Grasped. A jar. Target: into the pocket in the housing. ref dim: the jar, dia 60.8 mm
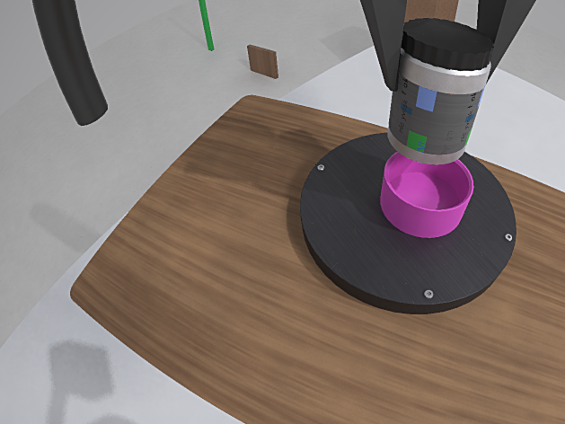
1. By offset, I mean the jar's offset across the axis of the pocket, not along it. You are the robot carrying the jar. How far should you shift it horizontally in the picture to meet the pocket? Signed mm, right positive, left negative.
+9.6 mm

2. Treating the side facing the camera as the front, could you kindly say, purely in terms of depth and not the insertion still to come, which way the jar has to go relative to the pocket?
Toward the front

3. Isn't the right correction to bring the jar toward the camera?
Yes

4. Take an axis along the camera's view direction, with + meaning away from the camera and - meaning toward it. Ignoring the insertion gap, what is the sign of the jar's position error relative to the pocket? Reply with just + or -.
+
